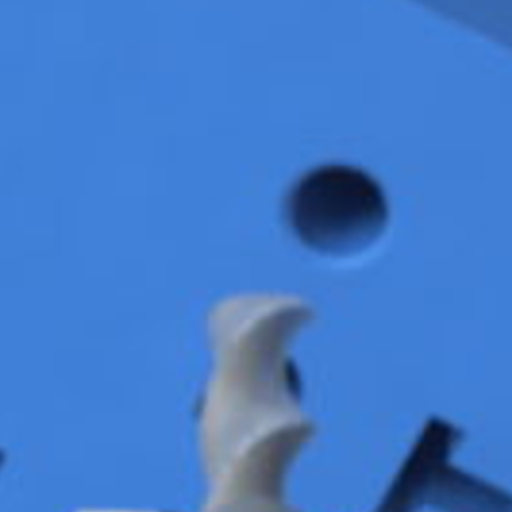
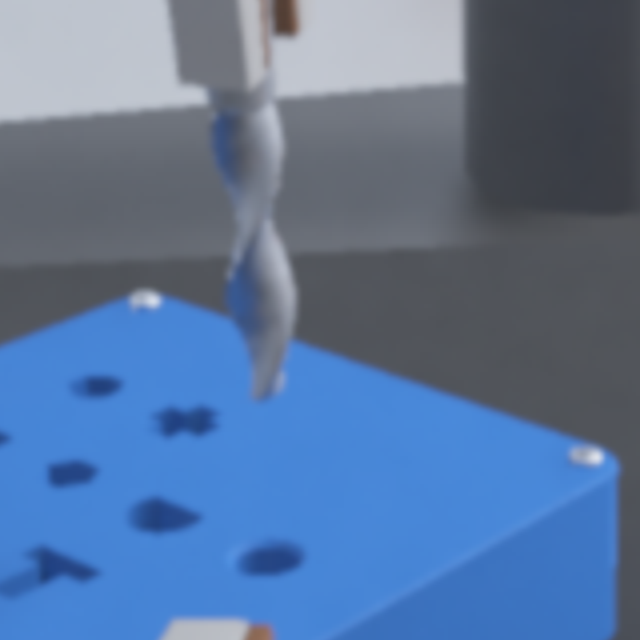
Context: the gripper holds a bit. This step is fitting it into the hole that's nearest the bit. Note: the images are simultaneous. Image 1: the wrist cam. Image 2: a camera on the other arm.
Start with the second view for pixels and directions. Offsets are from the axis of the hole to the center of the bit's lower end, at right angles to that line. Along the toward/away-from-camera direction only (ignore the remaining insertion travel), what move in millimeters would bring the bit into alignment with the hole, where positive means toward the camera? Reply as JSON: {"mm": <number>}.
{"mm": 4.0}
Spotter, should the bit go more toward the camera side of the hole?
Yes
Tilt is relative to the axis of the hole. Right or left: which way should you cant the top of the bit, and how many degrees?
Right, 2 degrees
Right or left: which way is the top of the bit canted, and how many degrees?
Left, 2 degrees
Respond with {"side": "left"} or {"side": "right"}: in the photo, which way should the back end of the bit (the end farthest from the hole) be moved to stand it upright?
{"side": "right"}
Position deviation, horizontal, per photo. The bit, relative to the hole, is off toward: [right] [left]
Right
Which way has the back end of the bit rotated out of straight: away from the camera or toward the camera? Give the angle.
Toward the camera, 6°
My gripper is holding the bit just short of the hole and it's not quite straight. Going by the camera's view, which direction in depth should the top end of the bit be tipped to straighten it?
Away from the camera
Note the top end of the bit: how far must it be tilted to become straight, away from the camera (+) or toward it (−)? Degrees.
6°
